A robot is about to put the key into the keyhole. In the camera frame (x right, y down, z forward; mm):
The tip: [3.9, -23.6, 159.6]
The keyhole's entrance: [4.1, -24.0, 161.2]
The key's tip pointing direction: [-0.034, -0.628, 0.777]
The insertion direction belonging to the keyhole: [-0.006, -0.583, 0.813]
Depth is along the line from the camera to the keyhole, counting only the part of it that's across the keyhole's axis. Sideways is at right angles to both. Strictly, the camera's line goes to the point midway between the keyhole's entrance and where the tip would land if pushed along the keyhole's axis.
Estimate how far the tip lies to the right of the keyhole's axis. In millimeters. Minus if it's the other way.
0
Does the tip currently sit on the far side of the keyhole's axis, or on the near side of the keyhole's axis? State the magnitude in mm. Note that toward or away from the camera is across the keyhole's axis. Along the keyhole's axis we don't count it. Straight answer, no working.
Near side, 1 mm
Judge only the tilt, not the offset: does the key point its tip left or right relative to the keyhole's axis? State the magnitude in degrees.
Left, 1.4°
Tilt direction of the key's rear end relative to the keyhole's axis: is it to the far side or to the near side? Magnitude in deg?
Far side, 3.4°
